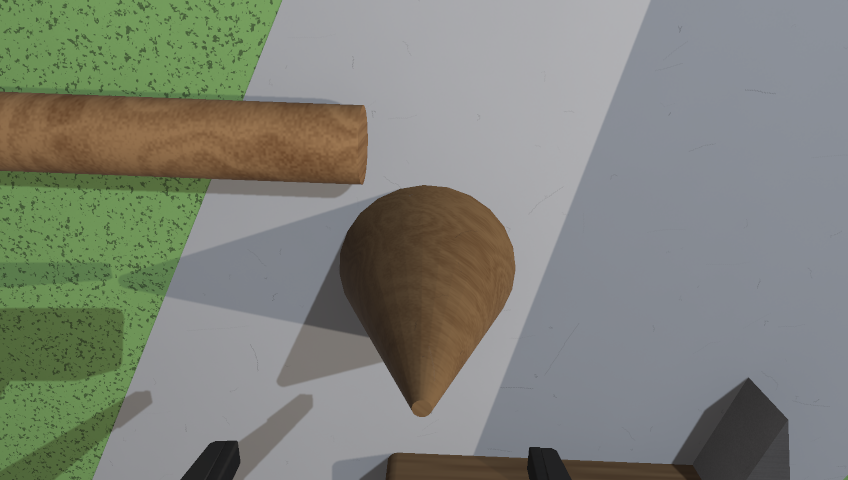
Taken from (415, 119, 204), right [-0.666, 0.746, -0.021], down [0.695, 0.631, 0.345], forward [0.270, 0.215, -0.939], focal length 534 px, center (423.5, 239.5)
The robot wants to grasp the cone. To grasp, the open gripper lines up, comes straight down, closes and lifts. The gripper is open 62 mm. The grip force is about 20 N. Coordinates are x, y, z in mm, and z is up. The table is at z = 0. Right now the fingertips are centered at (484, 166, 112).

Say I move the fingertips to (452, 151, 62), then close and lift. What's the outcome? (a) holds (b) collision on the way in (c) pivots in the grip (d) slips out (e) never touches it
e
